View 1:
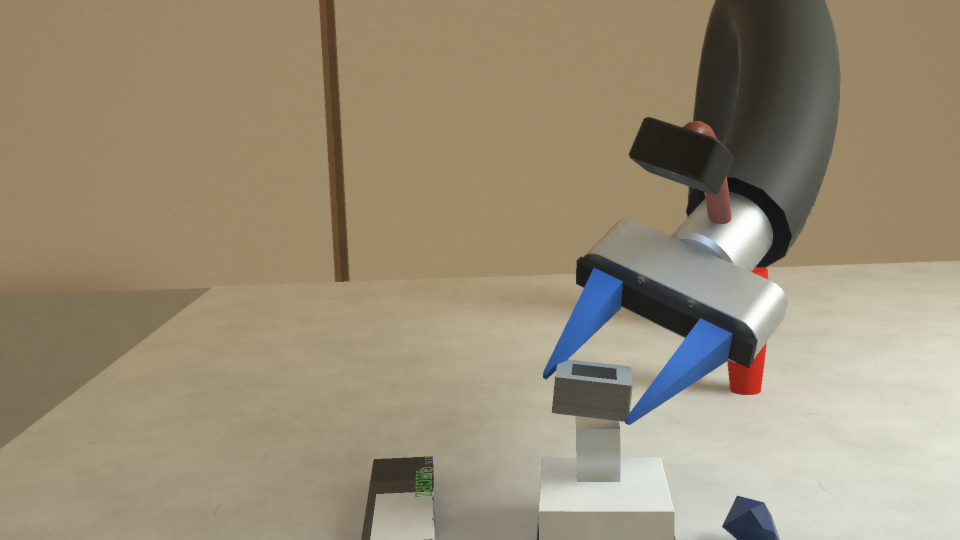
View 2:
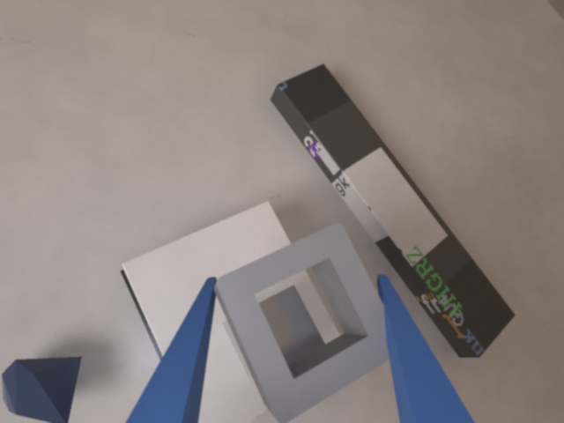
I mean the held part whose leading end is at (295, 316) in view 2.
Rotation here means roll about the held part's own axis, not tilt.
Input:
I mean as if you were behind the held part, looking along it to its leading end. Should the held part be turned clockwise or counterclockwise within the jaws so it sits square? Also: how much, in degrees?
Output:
clockwise, 26°

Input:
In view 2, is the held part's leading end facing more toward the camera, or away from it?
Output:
away

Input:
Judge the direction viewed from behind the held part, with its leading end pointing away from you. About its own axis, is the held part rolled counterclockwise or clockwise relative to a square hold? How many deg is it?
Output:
counterclockwise, 26°
